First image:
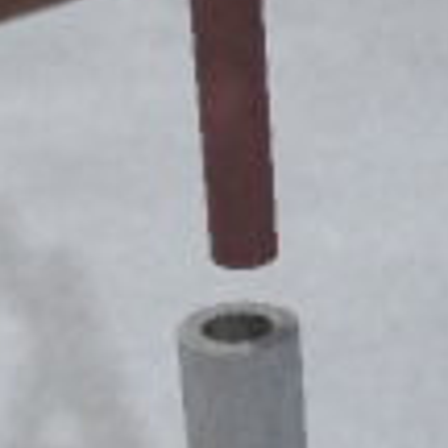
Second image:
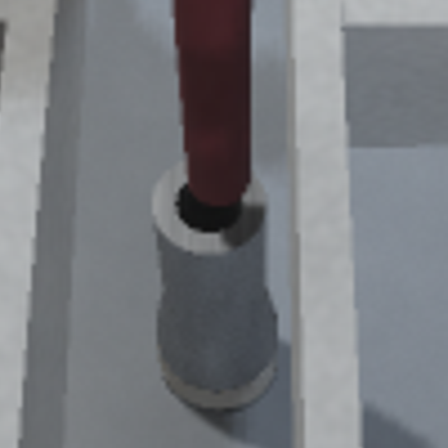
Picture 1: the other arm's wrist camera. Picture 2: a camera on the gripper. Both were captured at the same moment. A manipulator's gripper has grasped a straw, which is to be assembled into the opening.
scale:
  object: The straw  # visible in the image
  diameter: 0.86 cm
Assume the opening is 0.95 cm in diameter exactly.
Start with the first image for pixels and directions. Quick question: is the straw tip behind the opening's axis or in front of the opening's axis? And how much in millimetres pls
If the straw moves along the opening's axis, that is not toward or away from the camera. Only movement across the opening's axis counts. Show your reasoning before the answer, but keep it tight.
The first image: leading end at (244, 253), opening at (237, 327)
The second image: leading end at (218, 177), opening at (209, 203)
Let g be the gap along the axis, d the offset away from the first image's camera, and s the offset to the right in the first image
s ≈ 1.5 mm
In the first image it looks 9.0 mm out along the axis: 0.91 g + 0.41 d = 9.0
In the second image it looks 3.6 mm out along the axis: 0.44 g + 0.9 d - 0.01 s = 3.6
Solving: g = 10.4 mm, d = -1.0 mm
Answer: in front, 1.0 mm
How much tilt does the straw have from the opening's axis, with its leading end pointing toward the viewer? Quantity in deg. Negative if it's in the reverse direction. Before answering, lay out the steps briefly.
Leading end at (244, 253)
20 mm back along its center line: (233, 100)
If it were straight, that would be at (232, 95)
The difference has a component of 4.7 px toward the viewer
At about 2.82 px/mm, that's 4.7 / 2.82 = 1.7 mm
Its tail end leans asin(1.7 / 20) = 5° that way, so its leading end points away from the viewer
Answer: -5
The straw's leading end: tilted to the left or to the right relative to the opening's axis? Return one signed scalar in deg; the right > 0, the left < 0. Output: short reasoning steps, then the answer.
Leading end at (244, 253)
20 mm back along its center line: (233, 100)
If it were straight, that would be at (232, 95)
The difference has a component of 0.1 px to the right
At about 8.3 px/mm, that's 0.1 / 8.3 = 0.0 mm
Its tail end leans asin(0.0 / 20) = 0° that way
Answer: 0
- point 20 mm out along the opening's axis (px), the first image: (226, 176)
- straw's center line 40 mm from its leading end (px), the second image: (213, 48)
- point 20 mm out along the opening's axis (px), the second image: (205, 138)
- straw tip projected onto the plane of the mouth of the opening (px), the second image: (220, 209)
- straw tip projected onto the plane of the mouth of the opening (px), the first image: (249, 330)
